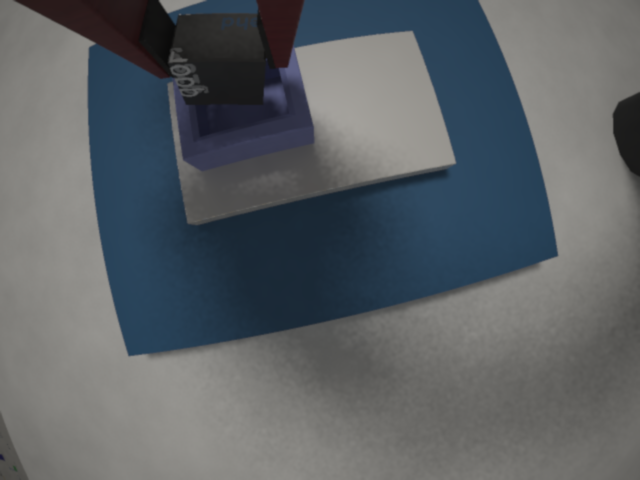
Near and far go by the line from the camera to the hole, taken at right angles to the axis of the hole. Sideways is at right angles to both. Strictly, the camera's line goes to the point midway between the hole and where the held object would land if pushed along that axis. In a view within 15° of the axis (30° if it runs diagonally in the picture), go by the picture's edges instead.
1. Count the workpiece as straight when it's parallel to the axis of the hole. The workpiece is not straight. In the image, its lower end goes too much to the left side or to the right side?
left
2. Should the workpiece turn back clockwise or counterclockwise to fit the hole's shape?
counterclockwise
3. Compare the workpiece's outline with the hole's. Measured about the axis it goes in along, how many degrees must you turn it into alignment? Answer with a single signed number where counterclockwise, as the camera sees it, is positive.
+13 degrees
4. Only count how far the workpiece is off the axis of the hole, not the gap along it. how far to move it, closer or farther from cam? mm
closer, 4 mm
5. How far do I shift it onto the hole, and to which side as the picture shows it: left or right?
1 mm to the right
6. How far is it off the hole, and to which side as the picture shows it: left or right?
1 mm to the left
